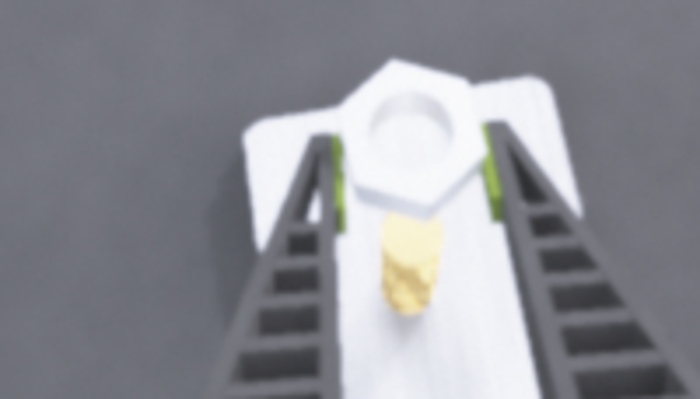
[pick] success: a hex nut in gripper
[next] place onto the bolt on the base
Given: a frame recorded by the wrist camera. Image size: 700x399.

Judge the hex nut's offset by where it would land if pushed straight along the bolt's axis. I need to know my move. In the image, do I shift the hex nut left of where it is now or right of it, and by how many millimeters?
Right of it, 1.0 mm

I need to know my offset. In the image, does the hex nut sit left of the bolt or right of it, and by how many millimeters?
Left of it, 1.0 mm
